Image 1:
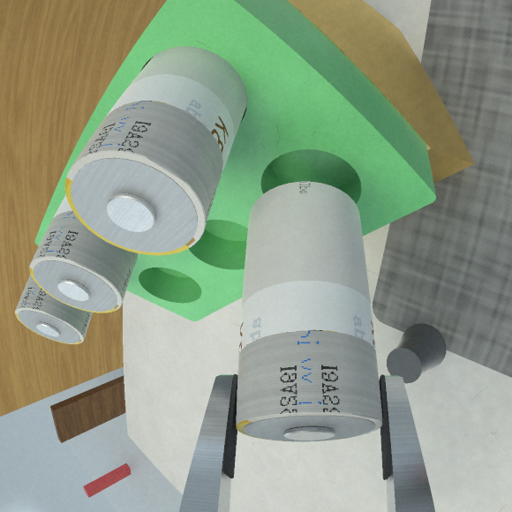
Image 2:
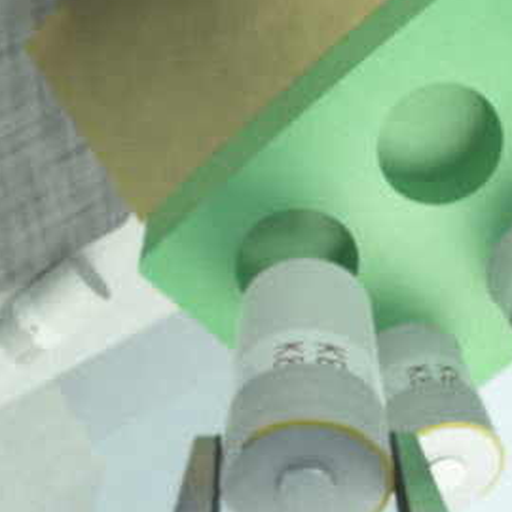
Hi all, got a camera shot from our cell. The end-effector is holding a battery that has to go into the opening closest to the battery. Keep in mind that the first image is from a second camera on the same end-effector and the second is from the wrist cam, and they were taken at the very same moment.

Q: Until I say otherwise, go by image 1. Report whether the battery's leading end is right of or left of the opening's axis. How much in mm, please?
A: 0.8 mm left
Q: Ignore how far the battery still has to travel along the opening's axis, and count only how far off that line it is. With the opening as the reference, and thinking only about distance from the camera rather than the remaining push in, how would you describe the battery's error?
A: Closer to the camera than the target
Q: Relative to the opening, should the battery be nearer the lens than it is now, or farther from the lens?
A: Farther
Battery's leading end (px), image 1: (304, 221)
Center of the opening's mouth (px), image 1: (310, 188)
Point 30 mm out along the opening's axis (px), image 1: (302, 260)
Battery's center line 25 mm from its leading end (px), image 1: (305, 293)
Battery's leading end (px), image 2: (305, 315)
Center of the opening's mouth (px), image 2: (297, 265)
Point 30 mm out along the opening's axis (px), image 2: (309, 326)
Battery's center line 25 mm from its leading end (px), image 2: (305, 374)
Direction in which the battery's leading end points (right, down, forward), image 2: [-0.01, -0.54, 0.84]
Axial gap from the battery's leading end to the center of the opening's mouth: 18.5 mm
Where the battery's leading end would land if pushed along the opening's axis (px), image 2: (298, 279)
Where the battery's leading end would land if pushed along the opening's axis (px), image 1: (309, 179)
